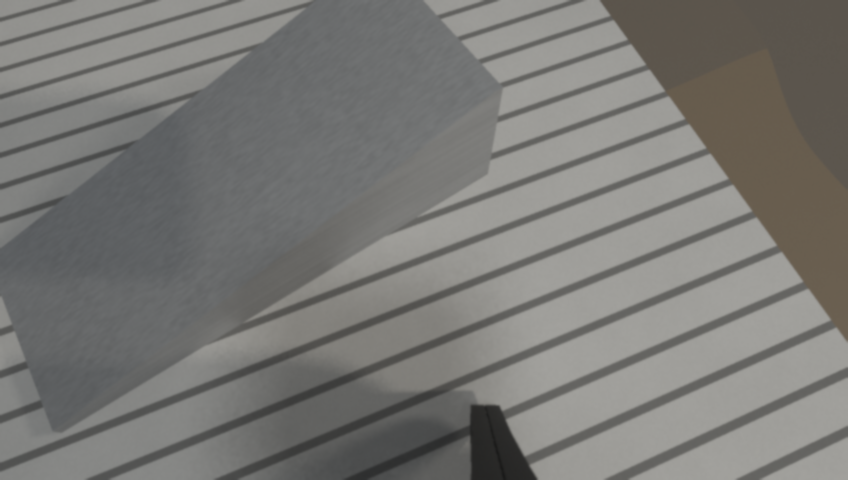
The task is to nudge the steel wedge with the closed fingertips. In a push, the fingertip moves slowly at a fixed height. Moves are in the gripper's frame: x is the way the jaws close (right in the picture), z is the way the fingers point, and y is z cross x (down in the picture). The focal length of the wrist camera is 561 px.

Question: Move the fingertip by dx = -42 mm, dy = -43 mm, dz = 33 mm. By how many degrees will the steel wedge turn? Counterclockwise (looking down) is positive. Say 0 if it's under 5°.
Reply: 0

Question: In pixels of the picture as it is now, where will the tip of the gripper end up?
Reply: (298, 172)

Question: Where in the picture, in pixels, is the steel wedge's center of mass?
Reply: (294, 162)

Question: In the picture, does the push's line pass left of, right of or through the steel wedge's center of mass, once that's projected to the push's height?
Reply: Through it

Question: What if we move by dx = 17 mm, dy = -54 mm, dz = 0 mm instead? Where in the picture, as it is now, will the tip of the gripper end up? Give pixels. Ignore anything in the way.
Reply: (588, 130)

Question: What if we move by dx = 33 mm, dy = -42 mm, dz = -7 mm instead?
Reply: (695, 208)
